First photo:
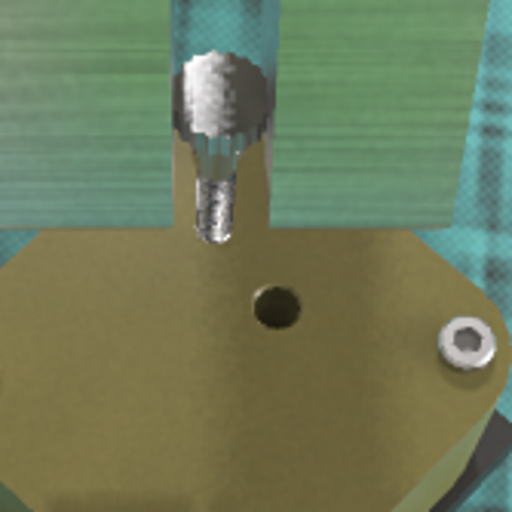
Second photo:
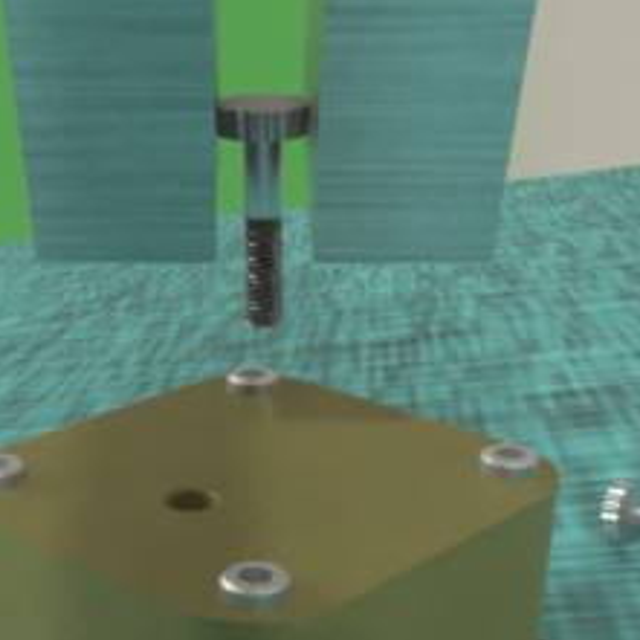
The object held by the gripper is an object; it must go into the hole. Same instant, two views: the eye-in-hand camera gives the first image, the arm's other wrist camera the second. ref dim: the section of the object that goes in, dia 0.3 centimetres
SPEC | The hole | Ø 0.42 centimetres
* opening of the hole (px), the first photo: (277, 306)
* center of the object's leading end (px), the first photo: (213, 228)
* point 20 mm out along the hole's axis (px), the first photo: (292, 180)
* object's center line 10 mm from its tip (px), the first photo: (217, 151)
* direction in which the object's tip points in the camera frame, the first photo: [-0.02, 0.30, 0.95]
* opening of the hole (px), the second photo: (190, 499)
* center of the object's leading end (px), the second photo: (263, 323)
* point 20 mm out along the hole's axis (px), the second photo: (186, 256)
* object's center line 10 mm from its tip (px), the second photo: (263, 192)
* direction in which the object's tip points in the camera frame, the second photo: [0.02, 0.85, 0.53]
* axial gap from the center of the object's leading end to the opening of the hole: 14.6 mm
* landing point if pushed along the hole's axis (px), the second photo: (262, 495)
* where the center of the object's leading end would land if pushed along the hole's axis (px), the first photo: (211, 315)

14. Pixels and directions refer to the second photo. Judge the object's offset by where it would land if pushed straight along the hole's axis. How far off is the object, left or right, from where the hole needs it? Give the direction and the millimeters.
6.0 mm right

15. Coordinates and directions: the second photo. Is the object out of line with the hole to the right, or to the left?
right

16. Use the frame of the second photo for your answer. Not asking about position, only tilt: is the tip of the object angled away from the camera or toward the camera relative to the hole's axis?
away

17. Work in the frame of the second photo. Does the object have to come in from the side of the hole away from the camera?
Yes

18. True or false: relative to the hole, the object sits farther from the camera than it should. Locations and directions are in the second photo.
True
